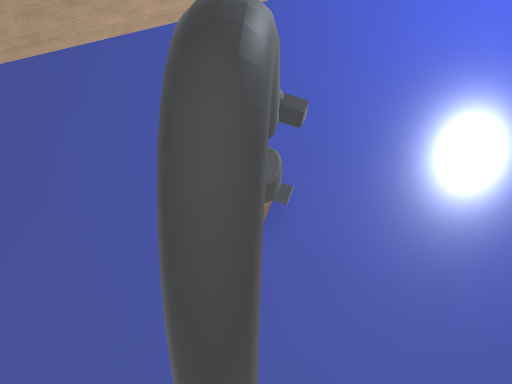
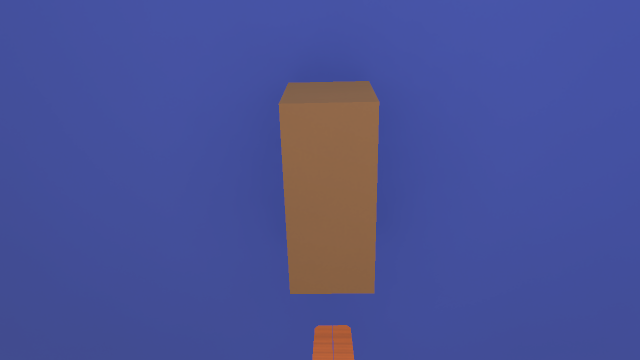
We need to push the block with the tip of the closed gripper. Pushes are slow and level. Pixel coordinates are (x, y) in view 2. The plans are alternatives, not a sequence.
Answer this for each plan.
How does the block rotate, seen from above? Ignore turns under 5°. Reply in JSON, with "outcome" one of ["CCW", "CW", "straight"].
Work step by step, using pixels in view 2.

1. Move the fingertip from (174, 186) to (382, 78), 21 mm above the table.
Center of mass: (330, 185)
Looking along the push, its line passes 21 mm left of the center of mass.
Pushing on the left turns it clockwise.
Answer: {"outcome": "CW"}

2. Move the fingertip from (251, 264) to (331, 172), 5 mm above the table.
Center of mass: (330, 185)
The line of the push goes through the center of mass.
The fingertip meets that side 50° from head-on, so it slides along it, and the force ends up right of the center of mass.
That turns it counterclockwise.
Answer: {"outcome": "CCW"}

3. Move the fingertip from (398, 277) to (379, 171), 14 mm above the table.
Center of mass: (330, 185)
Looking along the push, its line passes 14 mm right of the center of mass.
The fingertip meets that side 79° from head-on, so it slides along it, and the force ends up near the center of mass.
Answer: {"outcome": "straight"}

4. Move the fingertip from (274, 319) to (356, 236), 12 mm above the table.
Center of mass: (330, 185)
Looking along the push, its line passes 16 mm right of the center of mass.
Pushing on the right turns it counterclockwise.
Answer: {"outcome": "CCW"}

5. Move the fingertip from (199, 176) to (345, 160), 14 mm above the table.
Center of mass: (330, 185)
Looking along the push, its line passes 7 mm left of the center of mass.
Pushing on the left turns it clockwise.
Answer: {"outcome": "CW"}

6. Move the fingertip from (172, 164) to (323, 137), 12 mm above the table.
Center of mass: (330, 185)
Looking along the push, its line passes 13 mm left of the center of mass.
Pushing on the left turns it clockwise.
Answer: {"outcome": "CW"}
